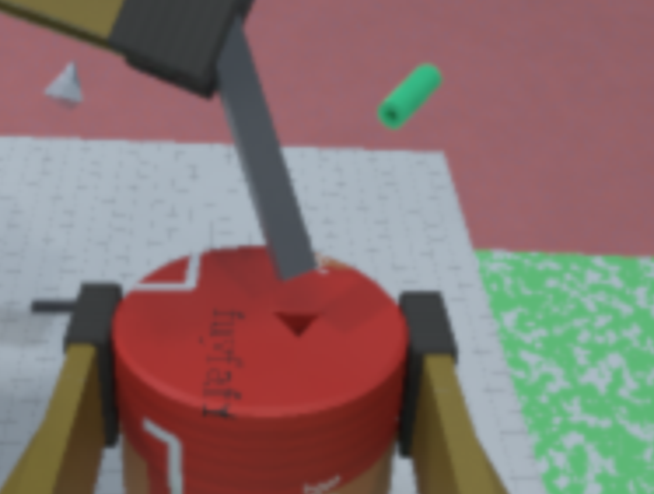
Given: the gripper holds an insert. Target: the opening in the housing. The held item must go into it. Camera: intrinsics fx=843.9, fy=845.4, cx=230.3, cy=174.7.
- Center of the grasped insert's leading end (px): (292, 276)
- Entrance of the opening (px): (297, 318)
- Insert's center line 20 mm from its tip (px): (254, 154)
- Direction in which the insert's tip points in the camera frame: [0.30, 0.95, -0.06]
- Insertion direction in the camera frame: [0.00, 0.91, 0.41]
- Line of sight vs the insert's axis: 85.6°
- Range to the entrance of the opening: 14.0 cm
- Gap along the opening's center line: 9.1 mm
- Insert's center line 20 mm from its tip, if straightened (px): (297, 158)
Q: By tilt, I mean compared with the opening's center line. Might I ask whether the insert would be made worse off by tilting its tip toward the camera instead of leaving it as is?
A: Yes
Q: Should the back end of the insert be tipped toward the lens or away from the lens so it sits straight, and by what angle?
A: Toward the lens, 26.3°
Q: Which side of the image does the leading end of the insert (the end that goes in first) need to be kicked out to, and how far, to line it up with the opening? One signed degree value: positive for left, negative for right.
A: 19.8°
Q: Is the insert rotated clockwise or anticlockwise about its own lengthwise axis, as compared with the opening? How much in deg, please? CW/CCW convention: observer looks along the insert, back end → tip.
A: Can't tell exactly from this view: probably between 38.0° clockwise and 7.0° clockwise. A closer look or another angle would help.
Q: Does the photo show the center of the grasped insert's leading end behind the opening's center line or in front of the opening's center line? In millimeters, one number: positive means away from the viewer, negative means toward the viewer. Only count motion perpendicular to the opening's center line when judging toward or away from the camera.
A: -1.9
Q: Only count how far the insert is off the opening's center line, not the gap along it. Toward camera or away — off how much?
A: 1.9 mm toward the camera.
